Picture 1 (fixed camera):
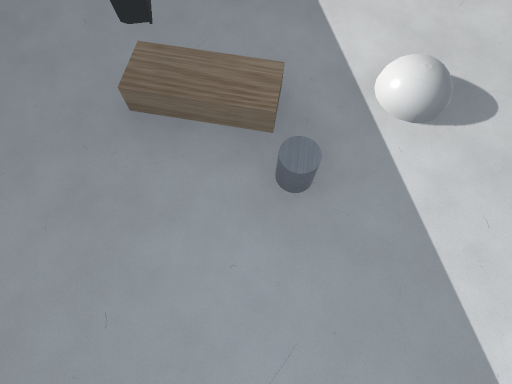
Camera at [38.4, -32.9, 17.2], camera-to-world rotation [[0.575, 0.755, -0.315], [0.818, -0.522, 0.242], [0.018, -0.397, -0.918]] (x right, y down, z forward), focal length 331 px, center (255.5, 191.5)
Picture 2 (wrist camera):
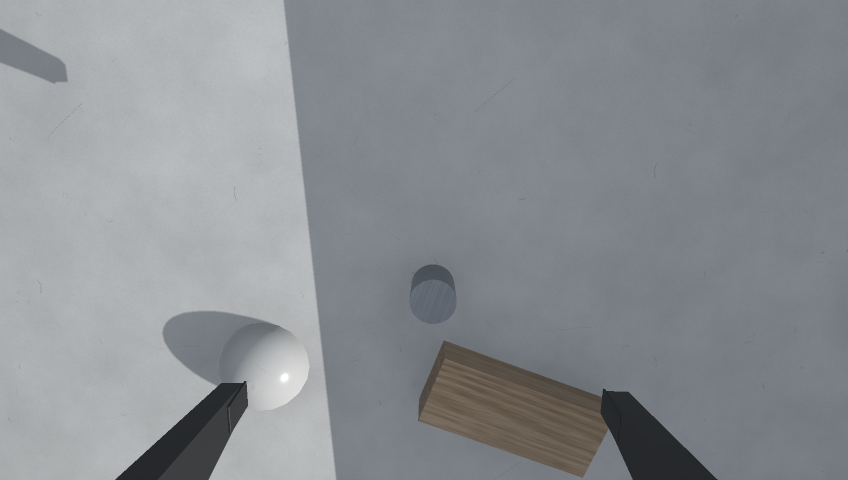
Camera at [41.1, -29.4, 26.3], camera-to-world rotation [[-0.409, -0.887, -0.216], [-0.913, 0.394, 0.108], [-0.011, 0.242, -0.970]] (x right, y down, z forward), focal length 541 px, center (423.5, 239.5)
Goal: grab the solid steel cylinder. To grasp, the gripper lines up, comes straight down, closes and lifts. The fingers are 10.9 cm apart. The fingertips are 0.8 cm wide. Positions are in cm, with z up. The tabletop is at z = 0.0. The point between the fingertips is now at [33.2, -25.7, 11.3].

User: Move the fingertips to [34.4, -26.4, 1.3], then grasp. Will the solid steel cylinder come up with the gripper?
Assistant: No.
